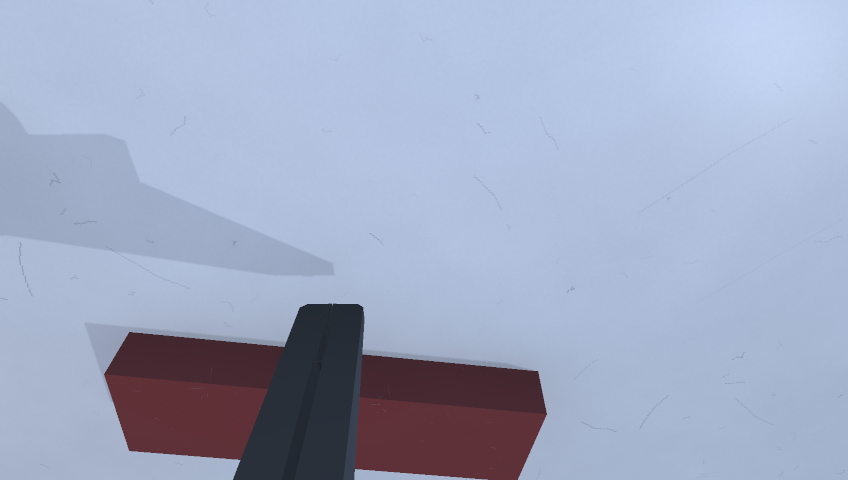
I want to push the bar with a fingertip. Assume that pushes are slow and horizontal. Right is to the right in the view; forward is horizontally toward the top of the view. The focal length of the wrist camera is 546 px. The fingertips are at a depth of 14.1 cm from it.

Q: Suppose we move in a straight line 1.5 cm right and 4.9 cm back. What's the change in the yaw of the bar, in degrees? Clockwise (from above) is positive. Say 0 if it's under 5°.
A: 19

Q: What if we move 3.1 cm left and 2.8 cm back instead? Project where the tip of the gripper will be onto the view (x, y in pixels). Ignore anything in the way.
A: (236, 378)

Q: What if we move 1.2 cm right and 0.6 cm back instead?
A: (382, 326)

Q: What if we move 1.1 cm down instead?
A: (338, 280)

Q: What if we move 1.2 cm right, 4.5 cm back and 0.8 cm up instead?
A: (383, 435)

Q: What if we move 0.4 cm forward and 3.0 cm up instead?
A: (311, 394)
